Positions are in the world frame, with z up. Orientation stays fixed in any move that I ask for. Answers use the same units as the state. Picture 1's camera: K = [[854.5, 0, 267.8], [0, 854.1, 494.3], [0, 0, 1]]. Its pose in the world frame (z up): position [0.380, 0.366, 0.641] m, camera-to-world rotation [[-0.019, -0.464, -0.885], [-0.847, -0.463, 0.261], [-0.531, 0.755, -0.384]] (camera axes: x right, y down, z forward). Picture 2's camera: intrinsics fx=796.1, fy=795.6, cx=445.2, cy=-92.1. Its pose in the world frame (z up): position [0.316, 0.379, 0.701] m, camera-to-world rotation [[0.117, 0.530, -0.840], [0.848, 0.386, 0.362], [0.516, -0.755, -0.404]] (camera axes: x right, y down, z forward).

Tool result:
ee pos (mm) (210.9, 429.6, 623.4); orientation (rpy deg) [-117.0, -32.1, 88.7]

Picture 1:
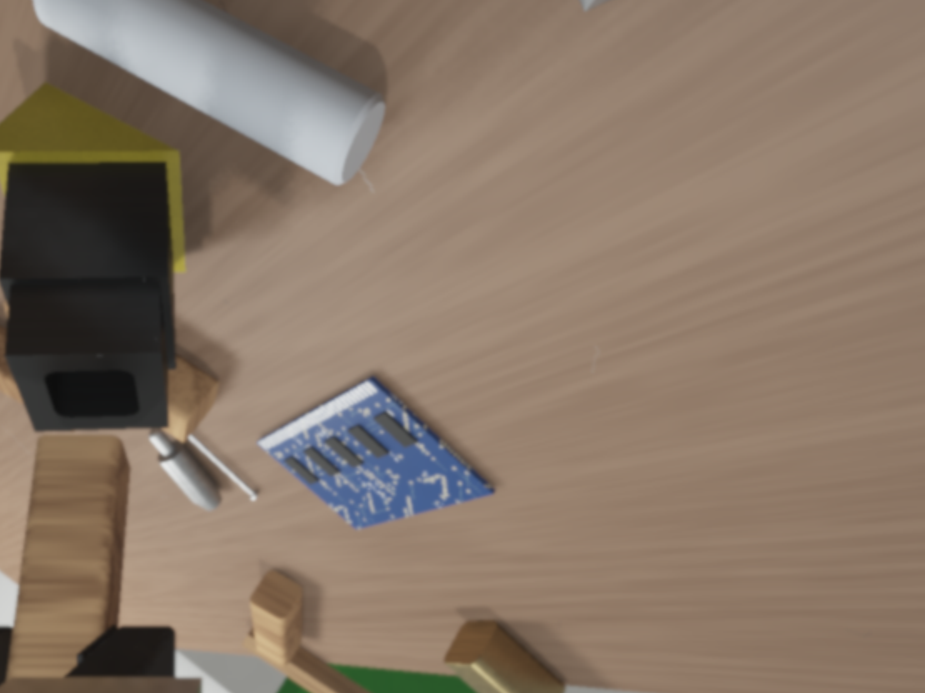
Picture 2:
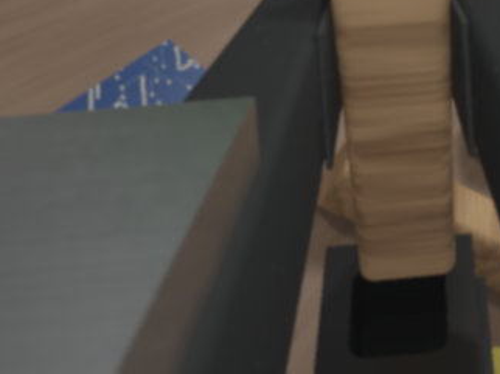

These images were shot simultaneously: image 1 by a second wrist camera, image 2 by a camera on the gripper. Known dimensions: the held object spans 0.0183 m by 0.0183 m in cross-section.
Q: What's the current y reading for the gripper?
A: 429.6
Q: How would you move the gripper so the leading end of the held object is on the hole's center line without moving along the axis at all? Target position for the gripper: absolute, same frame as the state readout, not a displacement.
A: (219.1, 426.8, 621.9)
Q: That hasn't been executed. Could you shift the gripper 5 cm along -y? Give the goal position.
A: (210.9, 379.6, 623.4)
